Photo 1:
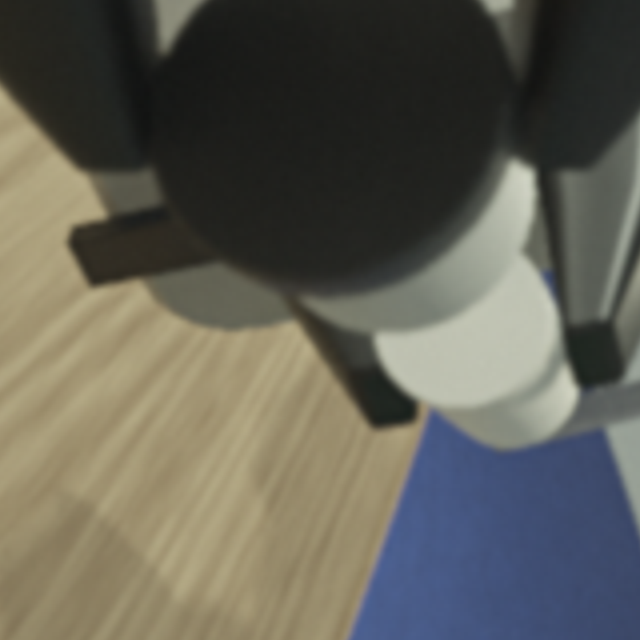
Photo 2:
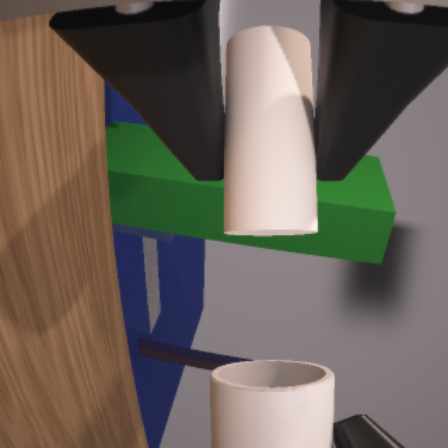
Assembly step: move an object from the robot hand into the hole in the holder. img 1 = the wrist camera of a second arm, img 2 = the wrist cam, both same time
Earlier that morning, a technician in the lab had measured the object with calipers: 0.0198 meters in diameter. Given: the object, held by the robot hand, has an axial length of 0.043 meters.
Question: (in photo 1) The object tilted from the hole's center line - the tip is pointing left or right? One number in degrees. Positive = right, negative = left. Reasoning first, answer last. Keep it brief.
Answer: Tip at (460, 318)
30 mm back along its center line: (498, 364)
If it were straight, that would be at (500, 366)
The difference has a component of 2.5 px left
At about 7.35 px/mm, that's 2.5 / 7.35 = 0.3 mm
Its rear end leans asin(0.3 / 30) = 1° that way, so its tip points right
=> +1

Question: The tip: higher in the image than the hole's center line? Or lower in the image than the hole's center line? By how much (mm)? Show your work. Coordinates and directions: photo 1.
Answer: Tip at (460, 318), hole at (397, 201)
Gap along the axis ≈ 28.8 mm
Pushed straight in, it lands at (403, 248)
Its miss has a component of 48.4 px toward the bottom of the picture
Scale that way ≈ 10.6 px/mm
Offset = 48.4 / 10.6 = 4.6 mm
=> Lower, 4.6 mm
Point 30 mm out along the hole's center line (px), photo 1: (457, 282)
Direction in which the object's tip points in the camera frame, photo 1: [-0.26, -0.33, -0.91]
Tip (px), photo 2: (270, 232)
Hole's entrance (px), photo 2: (271, 372)
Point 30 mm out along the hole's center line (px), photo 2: (271, 225)
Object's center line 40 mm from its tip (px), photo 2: (268, 59)
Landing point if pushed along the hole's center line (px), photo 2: (271, 367)
